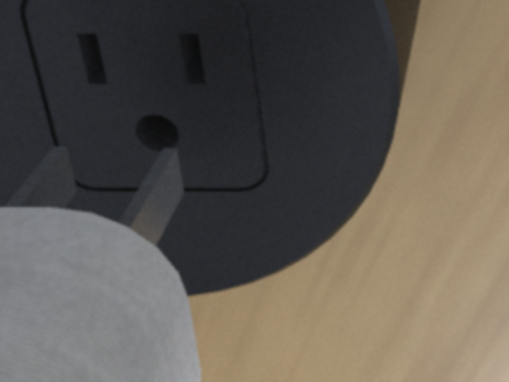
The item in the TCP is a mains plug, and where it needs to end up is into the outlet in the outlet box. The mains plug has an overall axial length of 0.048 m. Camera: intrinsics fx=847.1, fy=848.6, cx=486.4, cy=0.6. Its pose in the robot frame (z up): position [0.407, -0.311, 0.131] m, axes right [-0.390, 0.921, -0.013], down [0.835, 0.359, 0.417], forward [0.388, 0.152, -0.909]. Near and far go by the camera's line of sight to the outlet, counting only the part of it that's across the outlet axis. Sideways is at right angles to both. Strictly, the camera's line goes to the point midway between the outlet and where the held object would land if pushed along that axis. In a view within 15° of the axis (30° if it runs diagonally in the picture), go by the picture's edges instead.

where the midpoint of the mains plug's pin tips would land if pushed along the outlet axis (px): [163, 146]
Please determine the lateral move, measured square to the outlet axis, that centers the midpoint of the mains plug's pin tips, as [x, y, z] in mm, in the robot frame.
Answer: [-7.1, -3.6, 0.0]
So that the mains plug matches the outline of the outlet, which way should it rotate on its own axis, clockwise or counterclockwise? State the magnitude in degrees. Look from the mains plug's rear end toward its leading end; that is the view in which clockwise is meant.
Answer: 1.2° counterclockwise
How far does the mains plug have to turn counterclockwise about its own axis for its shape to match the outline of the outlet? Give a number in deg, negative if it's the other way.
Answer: 1.2
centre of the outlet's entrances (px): [149, 94]
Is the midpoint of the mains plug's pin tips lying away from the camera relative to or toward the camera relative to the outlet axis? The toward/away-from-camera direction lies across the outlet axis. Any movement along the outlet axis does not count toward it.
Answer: away
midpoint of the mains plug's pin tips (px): [128, 203]
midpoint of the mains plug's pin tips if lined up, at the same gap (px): [111, 147]
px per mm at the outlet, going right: 8.1
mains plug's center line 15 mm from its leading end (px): [72, 294]
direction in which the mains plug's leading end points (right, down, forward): [0.00, -0.42, 0.91]
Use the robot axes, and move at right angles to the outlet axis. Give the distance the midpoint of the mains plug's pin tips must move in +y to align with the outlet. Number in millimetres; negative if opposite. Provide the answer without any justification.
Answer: -3.6
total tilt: 0.6°
